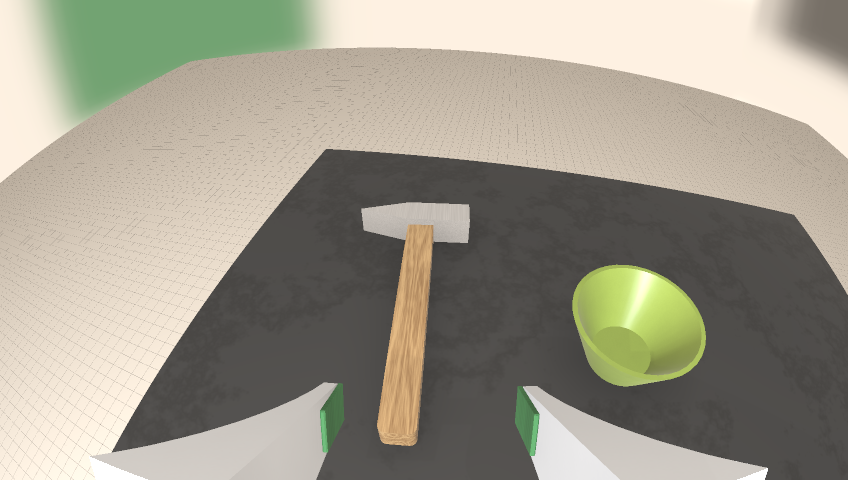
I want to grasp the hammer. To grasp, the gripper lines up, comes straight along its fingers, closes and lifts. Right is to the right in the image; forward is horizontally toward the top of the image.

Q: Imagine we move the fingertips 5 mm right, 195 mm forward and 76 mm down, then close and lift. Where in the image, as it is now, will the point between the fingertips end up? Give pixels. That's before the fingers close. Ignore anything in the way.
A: (433, 235)

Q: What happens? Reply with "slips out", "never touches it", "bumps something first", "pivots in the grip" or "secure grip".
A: secure grip
